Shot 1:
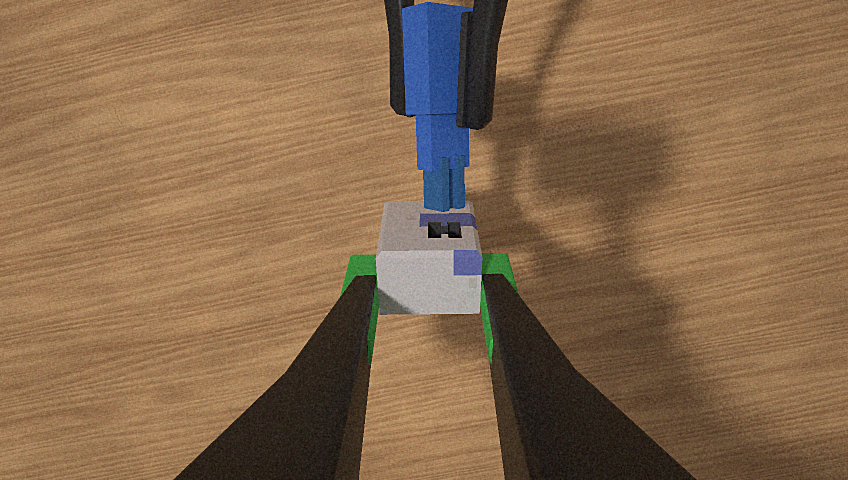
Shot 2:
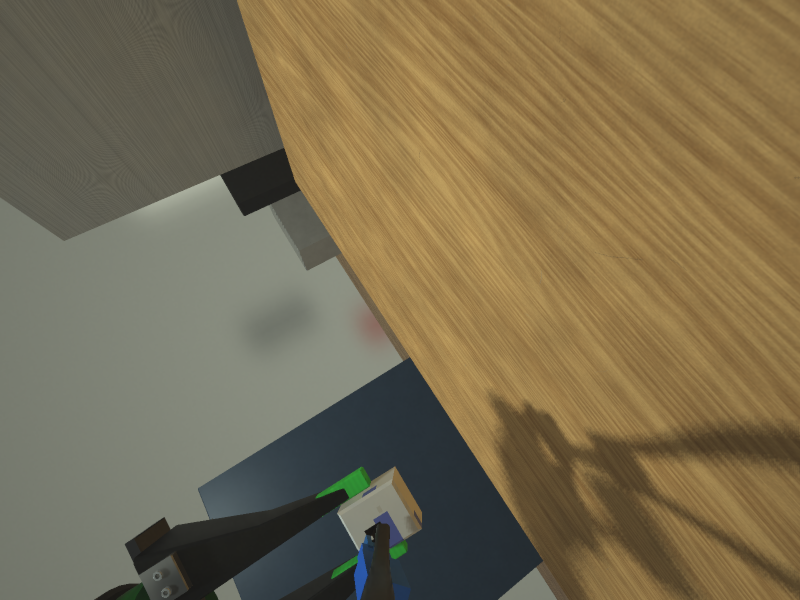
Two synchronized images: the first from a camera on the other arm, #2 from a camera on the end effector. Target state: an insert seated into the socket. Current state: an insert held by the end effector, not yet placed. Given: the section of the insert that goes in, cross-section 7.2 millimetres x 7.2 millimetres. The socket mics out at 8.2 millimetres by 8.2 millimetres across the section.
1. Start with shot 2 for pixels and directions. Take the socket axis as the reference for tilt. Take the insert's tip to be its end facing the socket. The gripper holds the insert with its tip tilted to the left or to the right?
The tip is tilted to the left.

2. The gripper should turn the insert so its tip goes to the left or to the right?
So the tip goes to the right.

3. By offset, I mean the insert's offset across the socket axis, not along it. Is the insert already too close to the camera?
No

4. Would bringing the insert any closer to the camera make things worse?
No

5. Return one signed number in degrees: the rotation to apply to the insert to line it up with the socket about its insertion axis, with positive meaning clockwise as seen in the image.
39

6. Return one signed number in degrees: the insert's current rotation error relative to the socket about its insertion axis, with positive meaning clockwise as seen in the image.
-39

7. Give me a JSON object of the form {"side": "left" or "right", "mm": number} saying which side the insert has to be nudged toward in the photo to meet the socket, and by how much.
{"side": "right", "mm": 2}

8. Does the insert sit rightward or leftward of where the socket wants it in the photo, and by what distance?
Leftward, 2 mm

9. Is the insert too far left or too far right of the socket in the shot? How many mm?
Left, 2 mm

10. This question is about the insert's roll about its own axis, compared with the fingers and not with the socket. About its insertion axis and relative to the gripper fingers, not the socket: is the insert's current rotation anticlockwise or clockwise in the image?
clockwise

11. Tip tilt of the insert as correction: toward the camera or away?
As correction, the tip should be tilted 12° toward the camera.

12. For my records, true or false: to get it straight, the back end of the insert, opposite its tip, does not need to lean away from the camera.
False
